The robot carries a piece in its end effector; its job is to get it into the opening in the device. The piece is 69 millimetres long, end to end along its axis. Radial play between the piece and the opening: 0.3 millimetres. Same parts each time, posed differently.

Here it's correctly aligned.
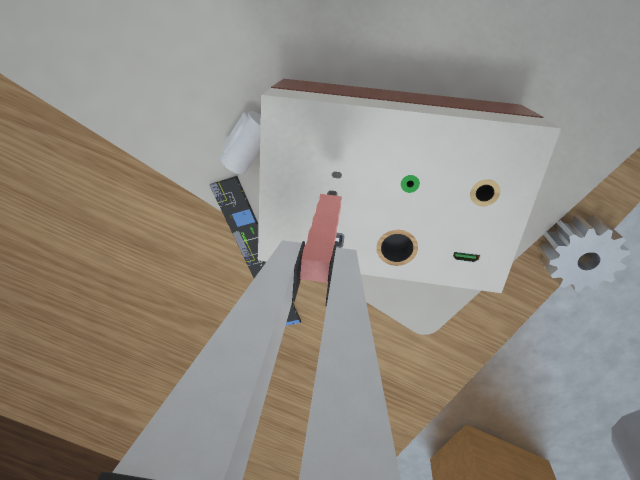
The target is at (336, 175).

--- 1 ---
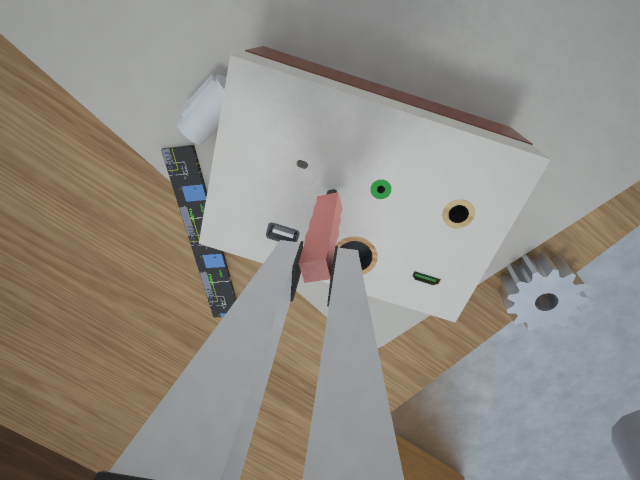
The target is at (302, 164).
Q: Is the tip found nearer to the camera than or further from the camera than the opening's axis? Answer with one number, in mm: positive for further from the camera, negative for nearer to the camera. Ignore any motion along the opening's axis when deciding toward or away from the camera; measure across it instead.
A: 6.9
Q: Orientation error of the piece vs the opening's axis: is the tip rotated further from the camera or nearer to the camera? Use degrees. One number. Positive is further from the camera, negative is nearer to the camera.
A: -0.5
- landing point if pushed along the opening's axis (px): (332, 190)
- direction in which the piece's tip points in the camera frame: [0.11, -0.47, 0.88]
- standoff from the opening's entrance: 2.1 mm

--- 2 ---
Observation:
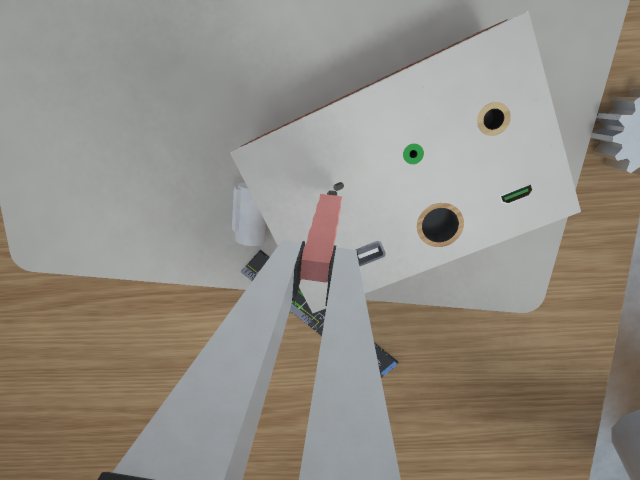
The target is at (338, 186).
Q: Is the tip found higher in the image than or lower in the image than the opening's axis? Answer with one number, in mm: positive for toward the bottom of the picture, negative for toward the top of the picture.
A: 1.2
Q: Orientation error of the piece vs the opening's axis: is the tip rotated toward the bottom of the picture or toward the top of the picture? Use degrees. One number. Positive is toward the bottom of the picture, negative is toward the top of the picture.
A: -8.0
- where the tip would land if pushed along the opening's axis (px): (332, 188)
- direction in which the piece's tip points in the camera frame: [0.11, -0.46, 0.88]
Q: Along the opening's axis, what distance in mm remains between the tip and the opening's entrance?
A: Unclear when looking along the axis: roughly 0 to 21 mm. A side view would help.

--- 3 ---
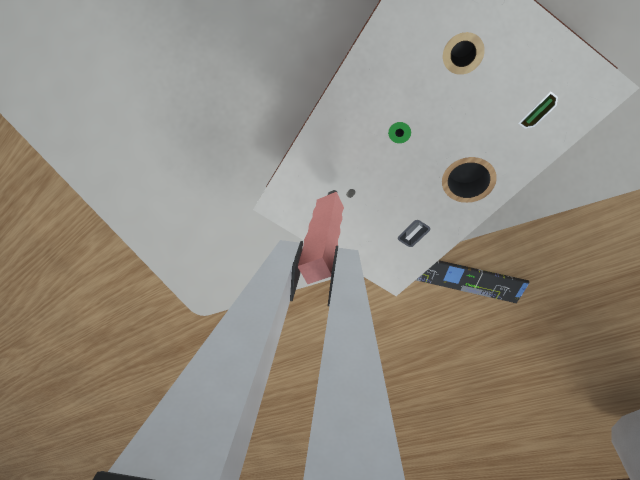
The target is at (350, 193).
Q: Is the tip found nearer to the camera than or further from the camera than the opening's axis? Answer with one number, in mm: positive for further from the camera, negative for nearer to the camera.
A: -2.5
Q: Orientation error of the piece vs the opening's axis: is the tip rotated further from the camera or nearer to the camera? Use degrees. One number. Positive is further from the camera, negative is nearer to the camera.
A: 11.2
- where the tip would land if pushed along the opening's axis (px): (335, 184)
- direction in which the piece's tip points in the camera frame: [0.11, -0.46, 0.88]
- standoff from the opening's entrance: 8.5 mm

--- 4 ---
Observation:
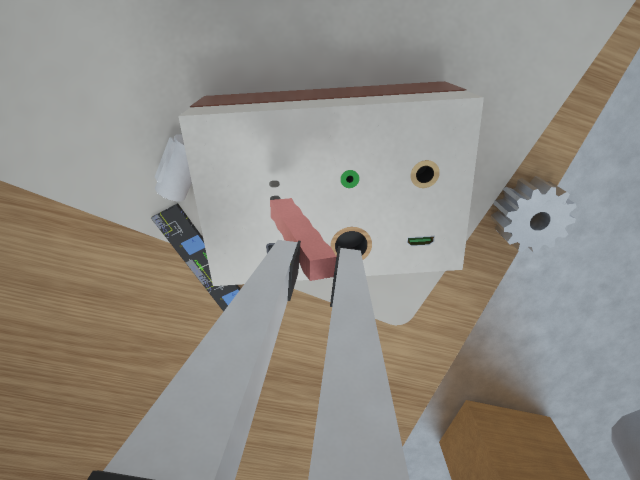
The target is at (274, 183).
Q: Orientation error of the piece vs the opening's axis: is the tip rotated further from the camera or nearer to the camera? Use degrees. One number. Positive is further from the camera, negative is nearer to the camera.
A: 4.5
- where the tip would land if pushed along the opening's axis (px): (276, 184)
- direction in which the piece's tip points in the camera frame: [-0.32, -0.42, 0.85]
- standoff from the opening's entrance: 19.4 mm

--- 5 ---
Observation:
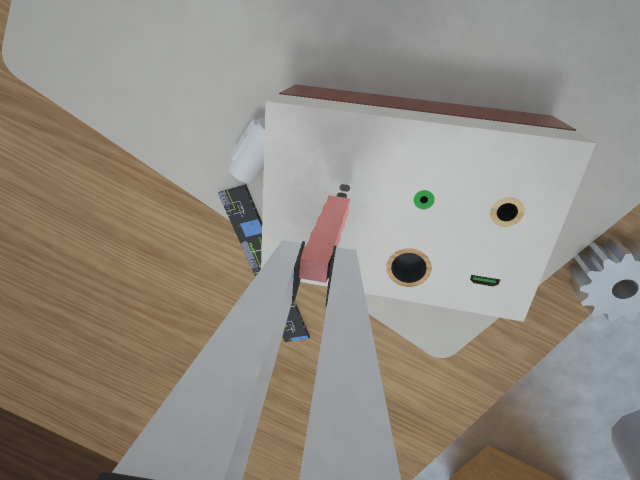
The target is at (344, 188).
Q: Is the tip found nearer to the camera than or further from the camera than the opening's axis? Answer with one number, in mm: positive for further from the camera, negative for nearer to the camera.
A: 0.2
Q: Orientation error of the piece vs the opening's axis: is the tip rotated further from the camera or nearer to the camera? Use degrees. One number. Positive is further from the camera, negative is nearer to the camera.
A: 0.0
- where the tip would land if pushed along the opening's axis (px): (344, 188)
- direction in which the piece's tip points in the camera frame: [0.18, -0.45, 0.88]
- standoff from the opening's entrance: 9.4 mm

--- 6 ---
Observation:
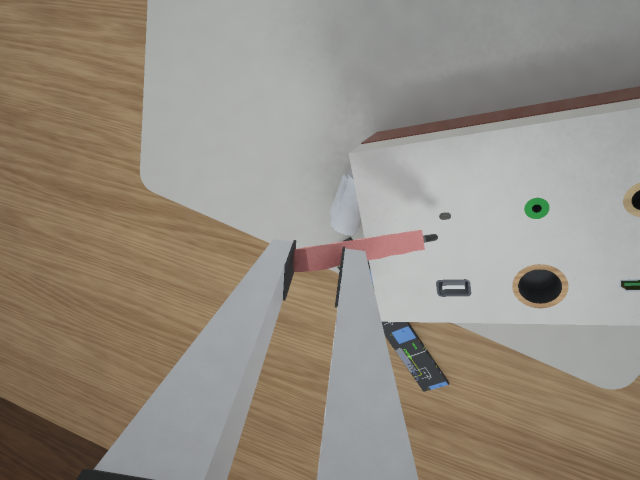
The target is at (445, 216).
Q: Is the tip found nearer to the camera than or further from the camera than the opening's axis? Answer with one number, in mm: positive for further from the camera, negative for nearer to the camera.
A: 2.0
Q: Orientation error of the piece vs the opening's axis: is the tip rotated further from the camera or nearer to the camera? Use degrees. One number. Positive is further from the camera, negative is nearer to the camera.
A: 4.6
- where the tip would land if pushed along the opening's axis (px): (439, 219)
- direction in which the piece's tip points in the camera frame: [0.80, -0.11, 0.59]
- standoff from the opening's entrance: 22.6 mm

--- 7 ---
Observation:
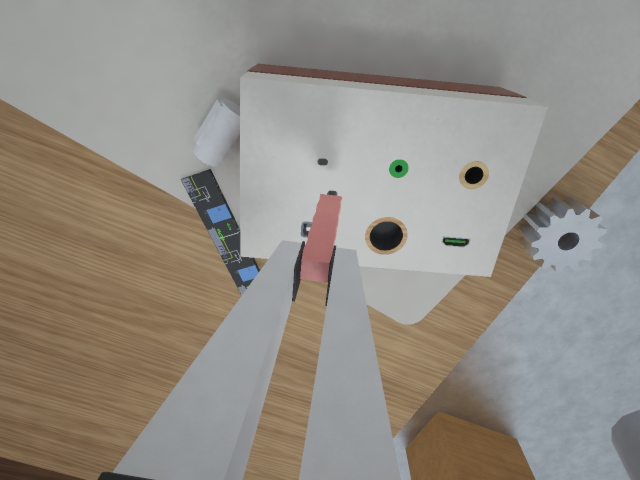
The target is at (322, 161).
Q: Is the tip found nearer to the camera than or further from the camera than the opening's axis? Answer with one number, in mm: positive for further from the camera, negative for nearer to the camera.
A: 9.1
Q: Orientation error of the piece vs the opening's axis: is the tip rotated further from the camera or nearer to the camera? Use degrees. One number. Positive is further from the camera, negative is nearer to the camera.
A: 0.4
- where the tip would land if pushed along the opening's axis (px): (332, 179)
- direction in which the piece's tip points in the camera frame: [0.11, -0.46, 0.88]
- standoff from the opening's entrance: 18.8 mm
